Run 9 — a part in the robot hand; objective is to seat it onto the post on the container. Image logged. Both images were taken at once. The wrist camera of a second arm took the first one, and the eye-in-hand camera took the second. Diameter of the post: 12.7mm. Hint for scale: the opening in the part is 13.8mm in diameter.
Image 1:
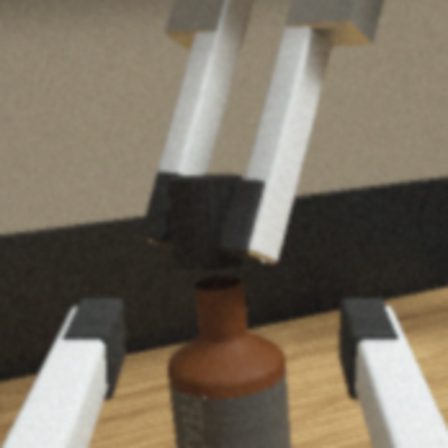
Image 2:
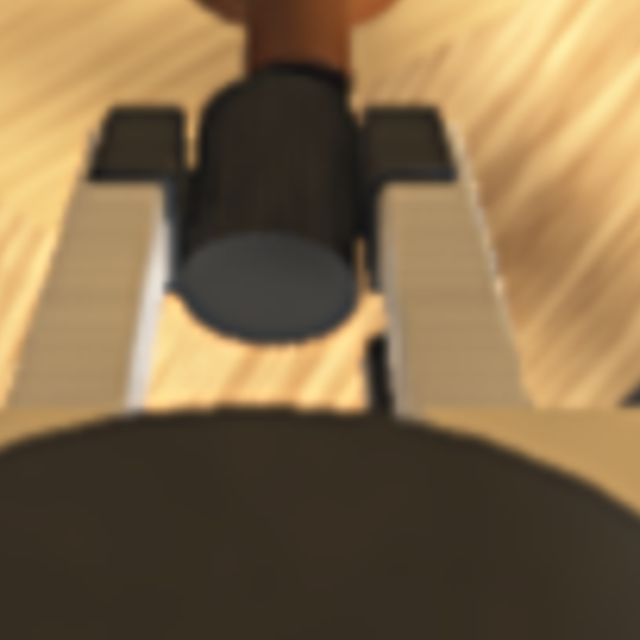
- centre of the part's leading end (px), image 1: (209, 263)
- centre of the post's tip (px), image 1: (218, 282)
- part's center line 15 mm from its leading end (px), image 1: (206, 206)
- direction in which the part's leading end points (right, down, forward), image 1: [0.04, 0.98, 0.18]
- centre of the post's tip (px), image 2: (297, 91)
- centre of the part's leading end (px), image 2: (278, 132)
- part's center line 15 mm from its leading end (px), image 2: (271, 235)
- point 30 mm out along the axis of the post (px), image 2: (299, 323)
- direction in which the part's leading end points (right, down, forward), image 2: [0.04, -0.67, 0.74]
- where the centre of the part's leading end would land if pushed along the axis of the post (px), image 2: (279, 95)
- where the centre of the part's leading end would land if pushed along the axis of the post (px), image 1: (210, 282)

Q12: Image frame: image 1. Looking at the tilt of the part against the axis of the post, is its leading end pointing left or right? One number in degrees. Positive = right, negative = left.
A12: -2.7

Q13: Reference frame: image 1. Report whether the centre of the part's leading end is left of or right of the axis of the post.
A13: left

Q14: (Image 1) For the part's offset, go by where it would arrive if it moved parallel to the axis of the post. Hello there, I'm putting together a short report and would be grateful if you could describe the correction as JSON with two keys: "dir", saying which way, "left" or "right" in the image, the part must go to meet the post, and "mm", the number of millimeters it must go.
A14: {"dir": "right", "mm": 2.1}

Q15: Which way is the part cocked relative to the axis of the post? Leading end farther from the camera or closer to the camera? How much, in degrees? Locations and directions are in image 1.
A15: 6.8° closer

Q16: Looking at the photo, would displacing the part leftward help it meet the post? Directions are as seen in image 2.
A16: No

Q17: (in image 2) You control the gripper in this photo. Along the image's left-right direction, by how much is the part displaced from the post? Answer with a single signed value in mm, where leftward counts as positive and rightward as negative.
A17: +2.1 mm
